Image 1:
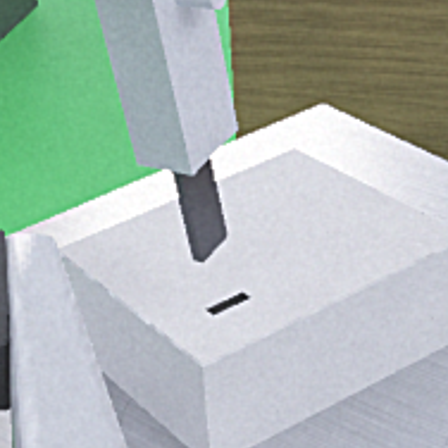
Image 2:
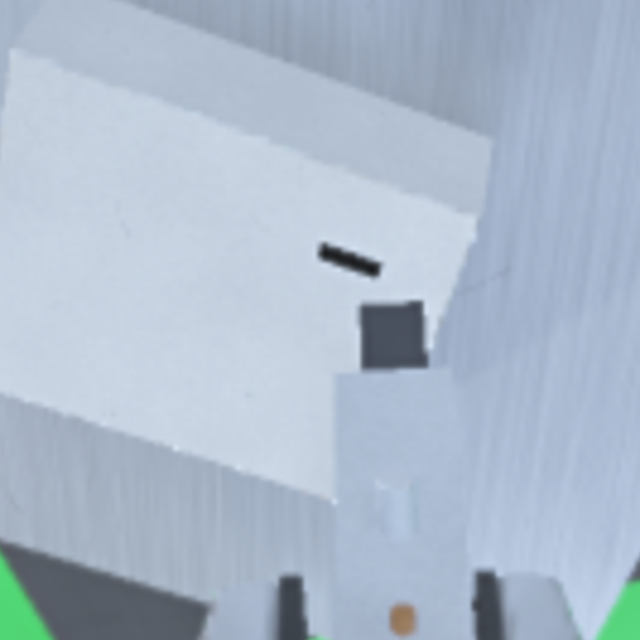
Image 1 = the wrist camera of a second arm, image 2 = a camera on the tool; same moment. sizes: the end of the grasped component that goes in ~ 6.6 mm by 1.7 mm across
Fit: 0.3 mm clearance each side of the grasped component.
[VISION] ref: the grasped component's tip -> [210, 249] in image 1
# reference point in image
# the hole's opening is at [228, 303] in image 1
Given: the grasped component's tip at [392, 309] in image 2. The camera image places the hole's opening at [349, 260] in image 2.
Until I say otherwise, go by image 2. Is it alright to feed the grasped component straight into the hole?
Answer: Not yet. Swing the grasped component's tail end 8 degrees left, pivoting on its tip. Twist it 21 degrees clockwise, as seen from its tail end. Shift the grasped component 6 mm left and 4 mm farther from the camera. Then guide it straight in.
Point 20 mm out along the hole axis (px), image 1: [220, 188]
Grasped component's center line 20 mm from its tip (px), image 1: [183, 128]
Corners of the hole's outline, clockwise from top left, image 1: [204, 309], [242, 291], [251, 297], [213, 315]
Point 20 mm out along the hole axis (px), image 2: [324, 357]
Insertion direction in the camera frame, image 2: [0.08, -0.69, 0.72]
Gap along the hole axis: 14 mm
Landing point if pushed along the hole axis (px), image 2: [406, 244]
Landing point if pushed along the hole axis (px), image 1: [216, 329]
